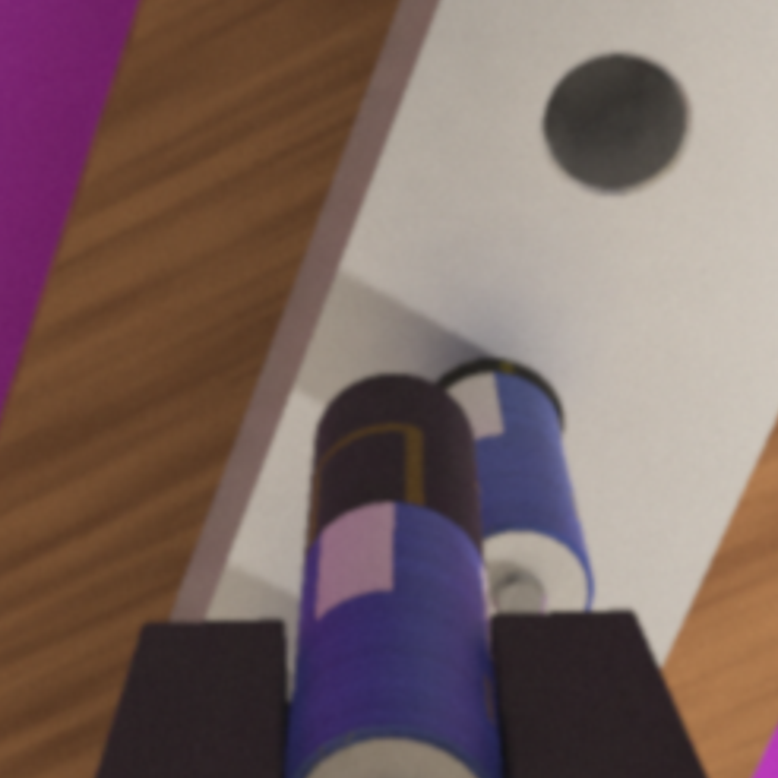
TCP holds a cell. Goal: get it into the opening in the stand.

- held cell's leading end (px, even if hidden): (394, 445)
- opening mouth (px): (615, 124)
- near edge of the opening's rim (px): (602, 57)
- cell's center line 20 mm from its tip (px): (393, 589)
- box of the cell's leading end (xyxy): [316, 373, 472, 516]
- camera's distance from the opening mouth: 17.6 cm
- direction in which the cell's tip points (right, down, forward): [0.07, -0.27, 0.96]
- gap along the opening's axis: 31.3 mm
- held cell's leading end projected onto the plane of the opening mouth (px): (380, 260)
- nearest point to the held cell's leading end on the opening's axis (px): (677, 286)

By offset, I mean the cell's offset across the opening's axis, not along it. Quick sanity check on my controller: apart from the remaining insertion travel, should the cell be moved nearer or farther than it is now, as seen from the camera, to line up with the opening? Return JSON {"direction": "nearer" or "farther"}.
{"direction": "nearer"}

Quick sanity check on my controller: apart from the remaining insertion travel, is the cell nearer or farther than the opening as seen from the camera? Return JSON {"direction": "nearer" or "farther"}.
{"direction": "farther"}

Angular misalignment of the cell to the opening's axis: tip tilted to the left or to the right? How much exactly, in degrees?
1° right

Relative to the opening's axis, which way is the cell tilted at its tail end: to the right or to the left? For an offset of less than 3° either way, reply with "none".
none

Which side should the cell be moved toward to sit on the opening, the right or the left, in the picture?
right

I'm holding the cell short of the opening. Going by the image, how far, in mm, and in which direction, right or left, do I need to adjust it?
19.8 mm, right

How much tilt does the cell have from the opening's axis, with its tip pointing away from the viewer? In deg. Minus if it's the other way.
4

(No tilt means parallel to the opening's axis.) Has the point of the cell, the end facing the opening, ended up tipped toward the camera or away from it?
Away from it
